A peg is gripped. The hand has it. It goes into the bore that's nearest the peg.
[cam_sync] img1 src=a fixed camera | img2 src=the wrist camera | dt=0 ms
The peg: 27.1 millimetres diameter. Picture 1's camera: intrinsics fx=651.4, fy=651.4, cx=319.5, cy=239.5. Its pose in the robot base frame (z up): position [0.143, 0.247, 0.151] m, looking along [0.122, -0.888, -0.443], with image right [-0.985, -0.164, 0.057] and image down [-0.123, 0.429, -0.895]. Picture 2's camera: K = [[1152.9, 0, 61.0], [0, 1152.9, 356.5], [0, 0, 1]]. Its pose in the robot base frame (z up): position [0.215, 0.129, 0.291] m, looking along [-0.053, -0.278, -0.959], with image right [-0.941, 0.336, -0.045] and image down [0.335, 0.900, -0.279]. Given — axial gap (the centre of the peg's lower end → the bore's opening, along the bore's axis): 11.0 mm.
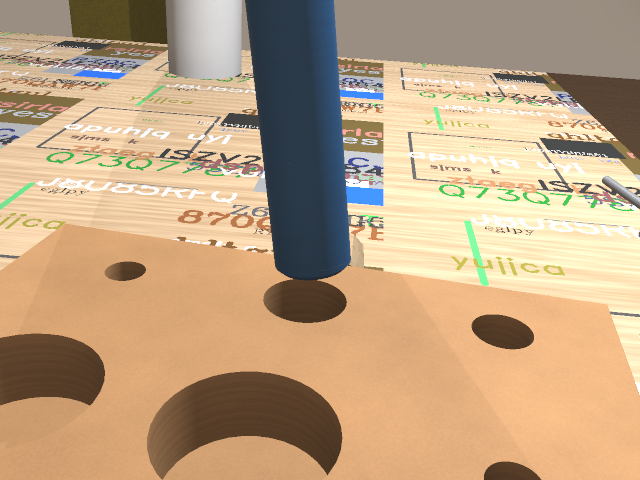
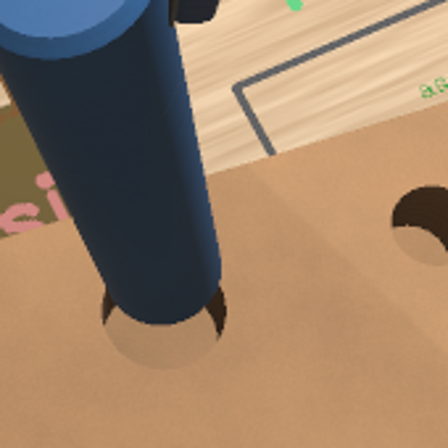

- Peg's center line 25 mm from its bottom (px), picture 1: (307, 199)
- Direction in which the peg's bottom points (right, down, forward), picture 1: [0.08, 0.93, 0.37]
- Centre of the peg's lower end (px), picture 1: (313, 266)
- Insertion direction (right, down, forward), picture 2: [0.05, 0.28, 0.96]
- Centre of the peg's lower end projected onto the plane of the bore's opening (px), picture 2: (162, 288)
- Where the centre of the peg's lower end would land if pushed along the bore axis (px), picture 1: (311, 292)
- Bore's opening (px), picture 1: (305, 299)
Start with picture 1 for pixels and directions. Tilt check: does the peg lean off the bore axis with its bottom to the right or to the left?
Right
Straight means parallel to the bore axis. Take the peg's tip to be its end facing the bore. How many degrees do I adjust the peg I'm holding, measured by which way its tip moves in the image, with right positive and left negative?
-8°
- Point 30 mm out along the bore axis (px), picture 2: (169, 265)
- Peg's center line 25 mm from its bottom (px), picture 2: (150, 231)
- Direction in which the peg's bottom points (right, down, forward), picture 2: [0.20, 0.28, 0.94]
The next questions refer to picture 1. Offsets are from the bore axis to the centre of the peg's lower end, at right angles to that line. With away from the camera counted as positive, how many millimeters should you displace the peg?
-4.9 mm
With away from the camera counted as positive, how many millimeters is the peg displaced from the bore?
4.9 mm
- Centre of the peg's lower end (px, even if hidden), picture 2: (163, 272)
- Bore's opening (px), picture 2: (163, 309)
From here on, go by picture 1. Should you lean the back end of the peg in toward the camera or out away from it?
toward
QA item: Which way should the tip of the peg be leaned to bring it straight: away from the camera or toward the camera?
The tip should be leaned 4° away from the camera.
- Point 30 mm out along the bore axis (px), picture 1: (309, 223)
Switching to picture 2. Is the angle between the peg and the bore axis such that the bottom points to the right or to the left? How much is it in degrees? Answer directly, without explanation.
9° right
